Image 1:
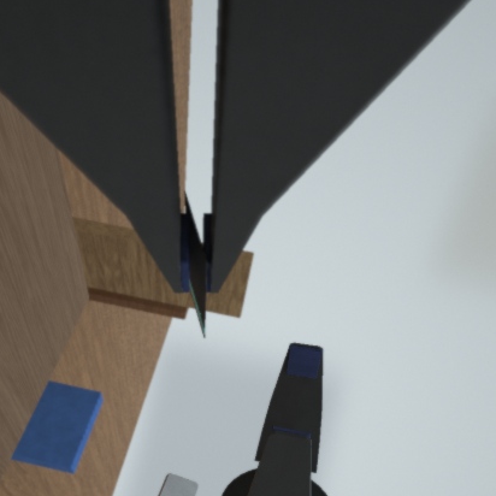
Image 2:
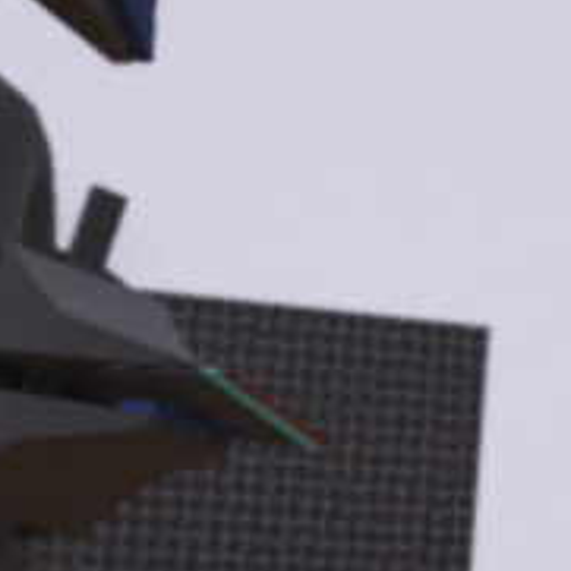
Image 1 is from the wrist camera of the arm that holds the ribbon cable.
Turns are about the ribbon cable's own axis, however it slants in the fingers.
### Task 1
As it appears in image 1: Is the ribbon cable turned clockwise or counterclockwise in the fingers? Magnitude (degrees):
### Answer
counterclockwise, 16°

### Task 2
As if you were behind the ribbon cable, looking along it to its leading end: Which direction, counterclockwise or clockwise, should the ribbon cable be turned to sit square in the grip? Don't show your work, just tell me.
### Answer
clockwise

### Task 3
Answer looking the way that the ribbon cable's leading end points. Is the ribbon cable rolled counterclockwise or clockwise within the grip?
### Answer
counterclockwise

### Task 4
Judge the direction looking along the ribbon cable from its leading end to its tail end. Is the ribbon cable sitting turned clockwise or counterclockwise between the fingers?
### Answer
clockwise
